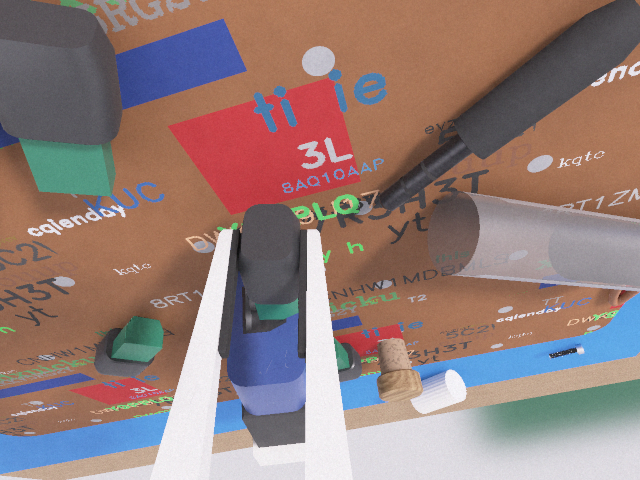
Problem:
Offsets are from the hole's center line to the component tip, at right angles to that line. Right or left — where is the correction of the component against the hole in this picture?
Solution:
Left
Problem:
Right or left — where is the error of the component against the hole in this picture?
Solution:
Right
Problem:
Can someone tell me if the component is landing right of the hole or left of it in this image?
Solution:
It's landing right of it.
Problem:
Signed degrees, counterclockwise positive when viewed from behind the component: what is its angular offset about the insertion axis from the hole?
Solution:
-6
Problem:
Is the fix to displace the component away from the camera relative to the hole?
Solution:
Yes
